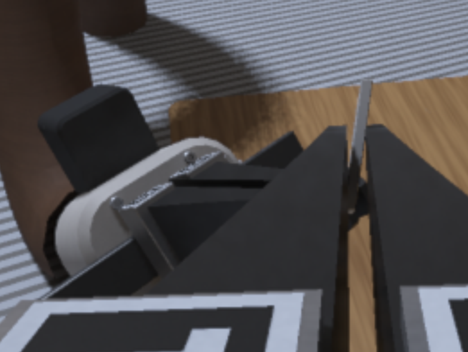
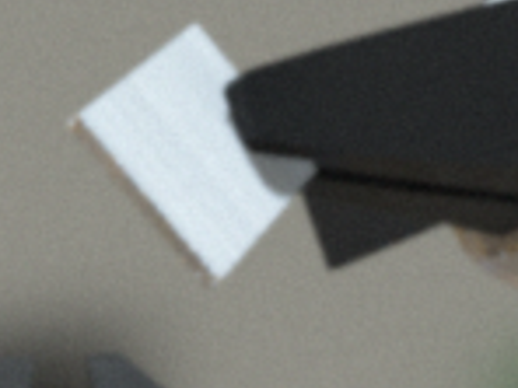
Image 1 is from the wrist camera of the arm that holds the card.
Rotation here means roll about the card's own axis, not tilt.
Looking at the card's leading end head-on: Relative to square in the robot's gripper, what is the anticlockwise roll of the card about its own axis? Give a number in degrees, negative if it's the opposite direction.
9

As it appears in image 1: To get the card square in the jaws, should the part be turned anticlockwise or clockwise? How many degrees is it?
Anticlockwise, 9 degrees

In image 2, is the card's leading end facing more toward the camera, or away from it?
Toward
